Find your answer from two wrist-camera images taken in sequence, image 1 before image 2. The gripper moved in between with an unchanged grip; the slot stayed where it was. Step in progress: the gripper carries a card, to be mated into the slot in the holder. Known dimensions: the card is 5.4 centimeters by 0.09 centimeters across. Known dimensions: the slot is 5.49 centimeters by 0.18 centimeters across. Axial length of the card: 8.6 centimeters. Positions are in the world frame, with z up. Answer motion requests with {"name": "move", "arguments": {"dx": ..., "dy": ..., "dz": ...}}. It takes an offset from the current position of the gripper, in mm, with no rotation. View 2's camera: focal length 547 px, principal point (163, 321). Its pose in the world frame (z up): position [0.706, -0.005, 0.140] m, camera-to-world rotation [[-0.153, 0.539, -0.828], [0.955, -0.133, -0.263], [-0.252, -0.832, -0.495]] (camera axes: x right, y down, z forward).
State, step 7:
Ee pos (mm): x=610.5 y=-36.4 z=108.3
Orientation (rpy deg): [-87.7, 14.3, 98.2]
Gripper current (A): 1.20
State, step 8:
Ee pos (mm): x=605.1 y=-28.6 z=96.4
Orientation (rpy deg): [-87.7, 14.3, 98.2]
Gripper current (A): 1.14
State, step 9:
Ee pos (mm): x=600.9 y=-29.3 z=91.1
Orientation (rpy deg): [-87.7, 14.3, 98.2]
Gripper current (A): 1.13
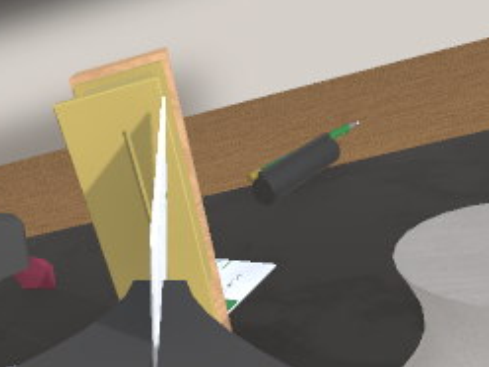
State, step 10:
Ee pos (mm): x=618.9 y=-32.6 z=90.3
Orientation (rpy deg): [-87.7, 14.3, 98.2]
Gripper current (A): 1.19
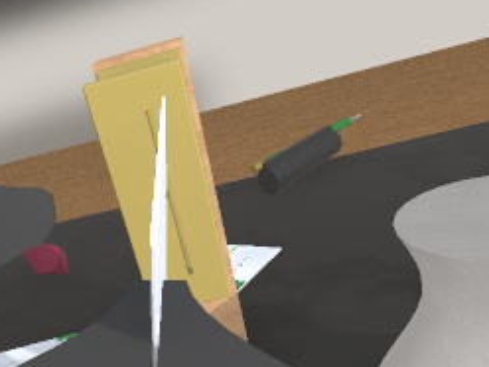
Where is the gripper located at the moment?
x=618.9 y=-32.6 z=90.3

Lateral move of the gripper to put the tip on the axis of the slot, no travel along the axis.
{"name": "move", "arguments": {"dx": 0.0, "dy": 0.0, "dz": -6.9}}

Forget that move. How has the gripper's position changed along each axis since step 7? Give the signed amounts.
x=8.4 y=3.8 z=-18.0
